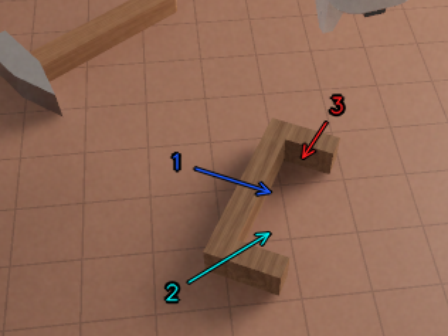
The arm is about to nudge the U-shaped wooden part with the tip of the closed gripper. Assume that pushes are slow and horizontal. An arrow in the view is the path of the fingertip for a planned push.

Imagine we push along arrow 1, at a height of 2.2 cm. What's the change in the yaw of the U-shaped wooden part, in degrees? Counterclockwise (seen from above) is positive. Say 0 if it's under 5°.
0
